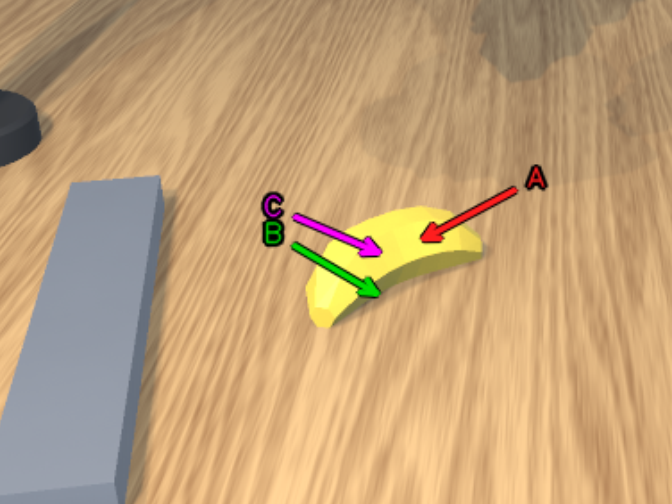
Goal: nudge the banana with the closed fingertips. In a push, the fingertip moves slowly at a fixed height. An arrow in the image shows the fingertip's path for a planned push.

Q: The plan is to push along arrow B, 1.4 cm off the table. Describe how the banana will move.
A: It slides, and turns counterclockwise by about 50° (seen from above).
